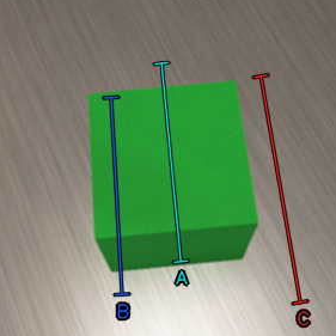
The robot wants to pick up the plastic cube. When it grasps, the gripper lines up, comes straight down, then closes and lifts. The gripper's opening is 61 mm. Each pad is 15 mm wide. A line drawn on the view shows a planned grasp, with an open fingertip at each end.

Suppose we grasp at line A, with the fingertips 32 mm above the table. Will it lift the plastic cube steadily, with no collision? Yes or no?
Yes
